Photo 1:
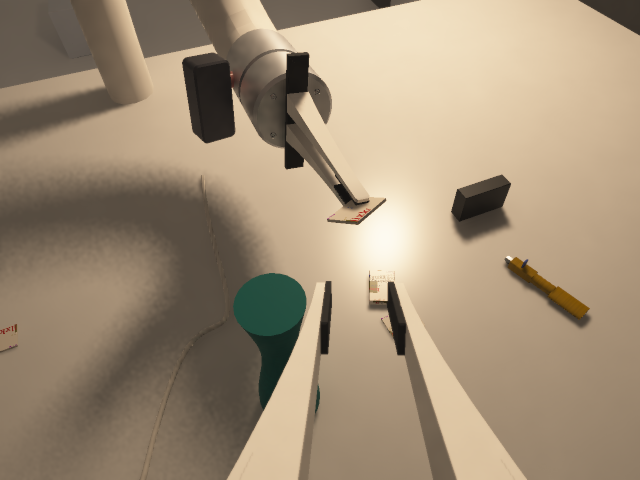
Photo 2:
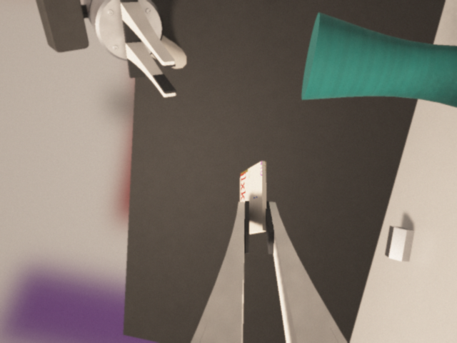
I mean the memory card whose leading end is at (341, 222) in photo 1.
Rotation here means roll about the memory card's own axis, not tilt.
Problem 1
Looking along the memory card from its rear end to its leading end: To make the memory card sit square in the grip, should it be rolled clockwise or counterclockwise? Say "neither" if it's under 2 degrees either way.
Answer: Counterclockwise
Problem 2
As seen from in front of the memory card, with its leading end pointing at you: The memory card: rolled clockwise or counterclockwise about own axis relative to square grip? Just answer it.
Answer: Counterclockwise
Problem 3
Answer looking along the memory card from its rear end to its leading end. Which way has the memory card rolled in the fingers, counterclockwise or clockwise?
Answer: Clockwise
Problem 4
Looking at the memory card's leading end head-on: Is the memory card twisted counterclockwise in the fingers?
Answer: Yes
